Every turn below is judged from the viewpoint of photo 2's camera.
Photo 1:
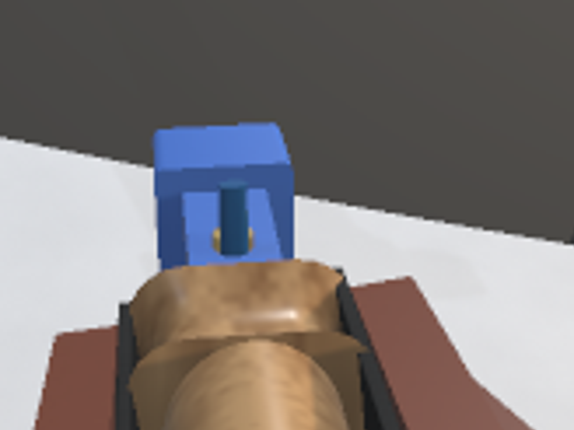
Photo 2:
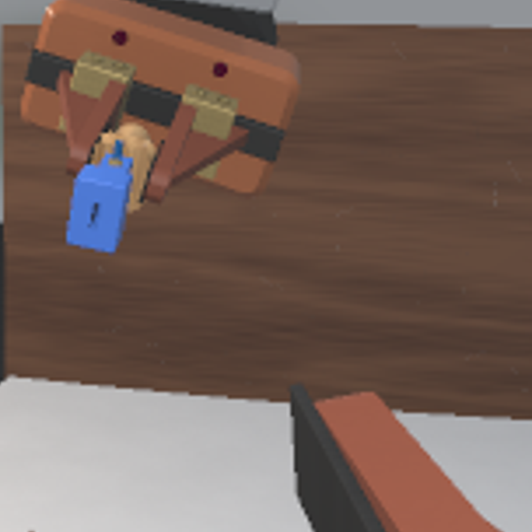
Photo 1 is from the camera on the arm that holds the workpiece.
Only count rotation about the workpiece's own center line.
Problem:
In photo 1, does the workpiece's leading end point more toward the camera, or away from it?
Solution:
away
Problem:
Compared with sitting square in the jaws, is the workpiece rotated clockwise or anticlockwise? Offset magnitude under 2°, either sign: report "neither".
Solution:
anticlockwise
